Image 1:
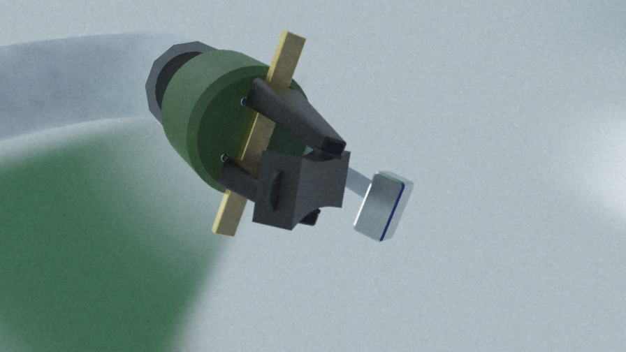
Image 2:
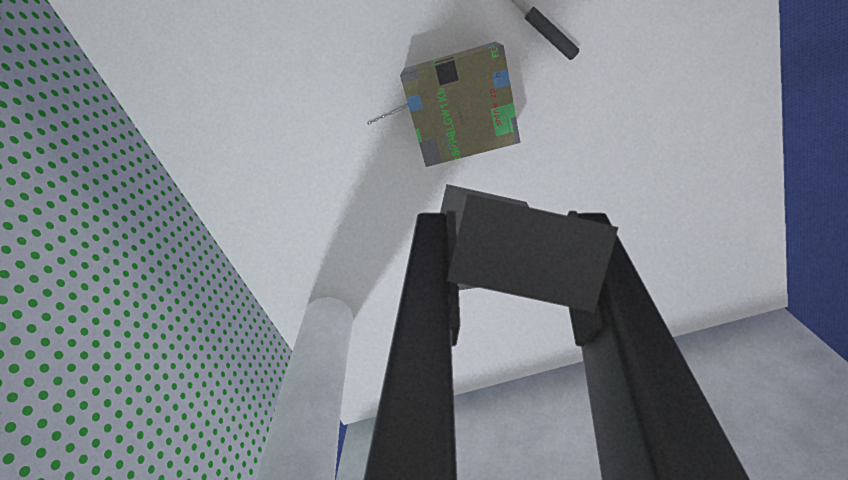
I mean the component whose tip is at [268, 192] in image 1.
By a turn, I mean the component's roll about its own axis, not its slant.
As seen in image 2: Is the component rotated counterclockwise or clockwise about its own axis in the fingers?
Clockwise
